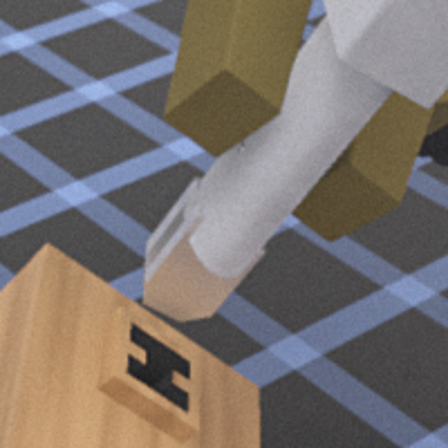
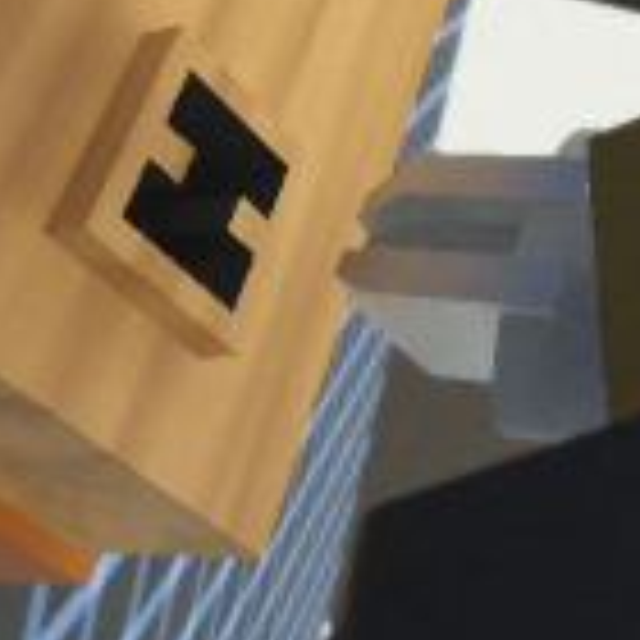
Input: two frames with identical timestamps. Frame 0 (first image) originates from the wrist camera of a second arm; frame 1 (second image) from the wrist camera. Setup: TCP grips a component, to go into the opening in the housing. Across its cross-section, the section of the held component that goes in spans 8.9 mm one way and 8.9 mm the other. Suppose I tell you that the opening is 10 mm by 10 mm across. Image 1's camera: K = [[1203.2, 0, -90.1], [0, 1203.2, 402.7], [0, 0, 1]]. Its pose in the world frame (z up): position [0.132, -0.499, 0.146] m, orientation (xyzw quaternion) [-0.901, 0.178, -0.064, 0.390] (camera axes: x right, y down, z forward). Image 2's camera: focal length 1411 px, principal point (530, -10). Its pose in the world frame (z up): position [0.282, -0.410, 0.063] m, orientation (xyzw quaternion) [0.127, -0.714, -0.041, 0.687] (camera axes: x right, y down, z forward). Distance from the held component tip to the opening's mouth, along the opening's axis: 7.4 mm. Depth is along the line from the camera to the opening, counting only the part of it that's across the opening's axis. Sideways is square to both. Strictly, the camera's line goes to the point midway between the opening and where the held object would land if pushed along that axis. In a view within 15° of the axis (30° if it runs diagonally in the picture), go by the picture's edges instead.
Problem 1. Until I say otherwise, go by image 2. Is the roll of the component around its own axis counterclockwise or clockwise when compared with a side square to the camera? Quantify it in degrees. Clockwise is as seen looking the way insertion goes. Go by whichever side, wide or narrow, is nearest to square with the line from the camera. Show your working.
Across its tip, its midline runs from (353, 299) to (384, 220)
Square to the camera, that would run from (364, 306) to (373, 212)
So it's rolled about 29° clockwise
Final answer: 29° clockwise

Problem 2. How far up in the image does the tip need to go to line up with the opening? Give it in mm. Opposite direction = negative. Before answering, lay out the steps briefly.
Tip at (369, 259), opening at (211, 190)
Gap along the axis ≈ 7.4 mm
Pushed straight in, it lands at (267, 268)
Its miss has a component of 83.1 px down in the image
Scale that way ≈ 17.46 px/mm
Offset = 83.1 / 17.46 = 4.8 mm
Final answer: 4.8

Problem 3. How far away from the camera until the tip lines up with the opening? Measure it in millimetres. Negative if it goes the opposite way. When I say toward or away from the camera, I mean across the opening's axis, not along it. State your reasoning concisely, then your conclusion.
Image 2: tip at (369, 259), opening at (211, 190)
Image 1: tip at (161, 300), opening at (159, 367)
Let g be the gap along the axis, d the offset away from image 2's camera, and s the offset downward in image 2
s ≈ 4.8 mm
In image 2 it looks 8.2 mm out along the axis: 0.74 g + 0.68 d - 0.03 s = 8.2
In image 1 it looks 5.4 mm out along the axis: 0.86 g - 0.47 d + 0.22 s = 5.4
Solving: g = 7.4 mm, d = 4.2 mm
Final answer: -4.2

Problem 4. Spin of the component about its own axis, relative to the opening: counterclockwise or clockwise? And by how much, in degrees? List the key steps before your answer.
Across its tip, its midline runs from (353, 299) to (384, 220)
Matched to the opening, that would run from (353, 299) to (384, 220)
So it's rolled about 0°
Final answer: 0°

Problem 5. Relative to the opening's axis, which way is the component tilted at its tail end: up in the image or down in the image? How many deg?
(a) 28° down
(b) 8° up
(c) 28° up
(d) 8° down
d

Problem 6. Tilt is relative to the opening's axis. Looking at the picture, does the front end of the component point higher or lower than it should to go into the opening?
higher
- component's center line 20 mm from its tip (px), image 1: (261, 174)
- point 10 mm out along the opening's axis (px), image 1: (215, 321)
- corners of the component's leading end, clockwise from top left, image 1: (143, 278), (179, 297), (179, 321), (142, 303)
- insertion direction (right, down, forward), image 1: [-0.54, 0.53, 0.65]
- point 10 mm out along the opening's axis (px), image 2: (352, 172)
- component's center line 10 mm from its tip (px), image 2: (528, 271)
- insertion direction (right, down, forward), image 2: [-0.86, 0.16, 0.48]
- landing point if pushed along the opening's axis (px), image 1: (121, 334)
